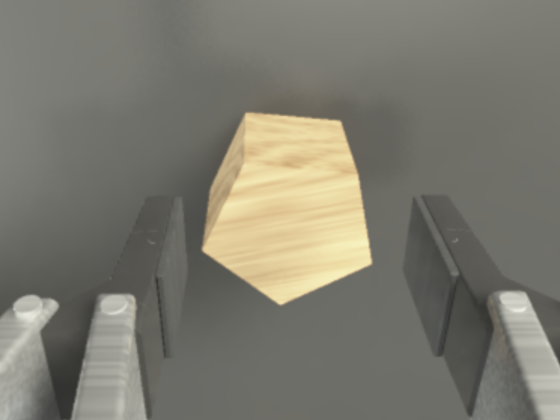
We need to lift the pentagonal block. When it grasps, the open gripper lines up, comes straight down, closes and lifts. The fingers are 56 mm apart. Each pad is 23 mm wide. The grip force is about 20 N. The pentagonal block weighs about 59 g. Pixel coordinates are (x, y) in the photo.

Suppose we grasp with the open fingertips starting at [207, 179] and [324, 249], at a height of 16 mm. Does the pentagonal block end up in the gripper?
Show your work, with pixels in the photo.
Way in: clear.
The fingers overlap it by 27 mm from their tips.
Width at the pads: 52 mm
Once gripped, the pads press on it about 20° from head-on.
Weight: about 59 g
Center of mass: [287, 201], 13 mm horizontally from the middle of where it's gripped
The pads can hold that.
Answer: Yes
